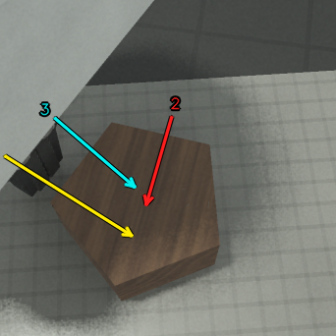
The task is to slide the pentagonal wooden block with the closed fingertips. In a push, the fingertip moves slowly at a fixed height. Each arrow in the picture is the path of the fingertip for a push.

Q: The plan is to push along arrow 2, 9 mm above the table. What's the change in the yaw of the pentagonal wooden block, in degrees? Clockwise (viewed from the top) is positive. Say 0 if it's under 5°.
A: 0
